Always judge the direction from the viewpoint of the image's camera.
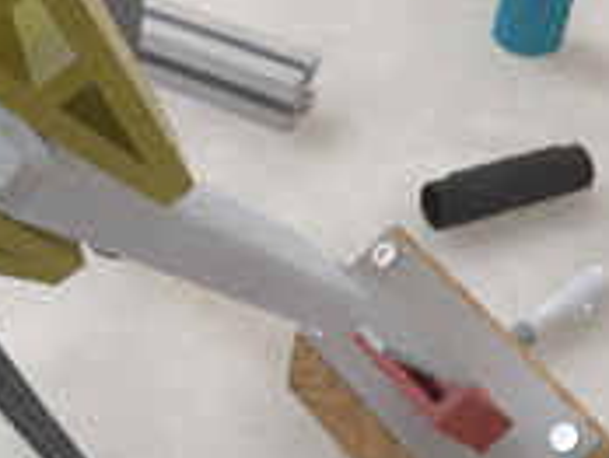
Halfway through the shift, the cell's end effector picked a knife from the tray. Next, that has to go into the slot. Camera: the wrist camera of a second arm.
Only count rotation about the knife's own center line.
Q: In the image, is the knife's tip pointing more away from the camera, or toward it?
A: away

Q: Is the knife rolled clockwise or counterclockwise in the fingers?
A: counterclockwise
